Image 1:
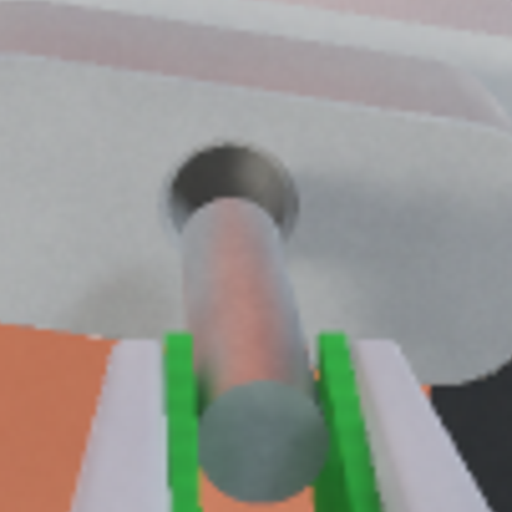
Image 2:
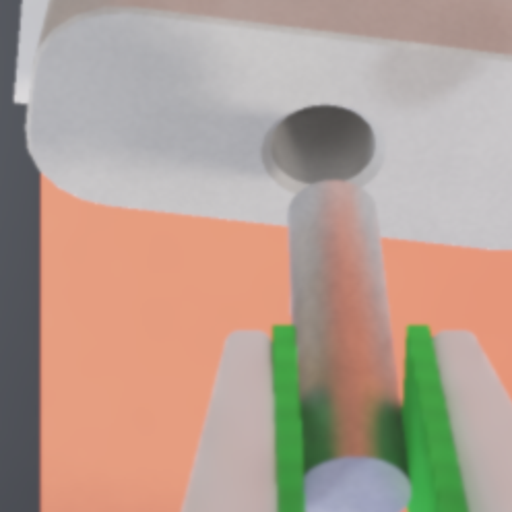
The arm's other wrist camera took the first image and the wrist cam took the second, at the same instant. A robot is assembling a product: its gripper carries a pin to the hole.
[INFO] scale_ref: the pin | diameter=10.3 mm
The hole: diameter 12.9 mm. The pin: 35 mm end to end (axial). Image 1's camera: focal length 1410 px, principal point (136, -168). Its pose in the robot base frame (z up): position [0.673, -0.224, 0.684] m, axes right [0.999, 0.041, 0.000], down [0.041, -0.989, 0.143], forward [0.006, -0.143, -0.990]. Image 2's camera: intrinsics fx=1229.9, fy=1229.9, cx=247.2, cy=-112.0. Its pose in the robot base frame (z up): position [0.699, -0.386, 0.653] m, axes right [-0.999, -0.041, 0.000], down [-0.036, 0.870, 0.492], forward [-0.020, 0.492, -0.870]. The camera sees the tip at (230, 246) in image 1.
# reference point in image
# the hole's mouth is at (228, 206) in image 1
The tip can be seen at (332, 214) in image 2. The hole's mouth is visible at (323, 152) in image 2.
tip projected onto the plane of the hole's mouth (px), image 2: (327, 152)
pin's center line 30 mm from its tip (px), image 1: (256, 409)
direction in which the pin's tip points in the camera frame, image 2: [0.00, -0.49, 0.87]
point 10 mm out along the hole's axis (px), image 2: (328, 211)
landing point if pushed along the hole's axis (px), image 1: (224, 205)
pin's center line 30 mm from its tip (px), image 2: (350, 447)
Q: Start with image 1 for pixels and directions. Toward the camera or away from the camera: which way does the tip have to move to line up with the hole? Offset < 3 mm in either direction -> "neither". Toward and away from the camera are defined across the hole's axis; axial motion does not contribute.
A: neither
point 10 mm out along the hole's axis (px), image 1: (234, 246)
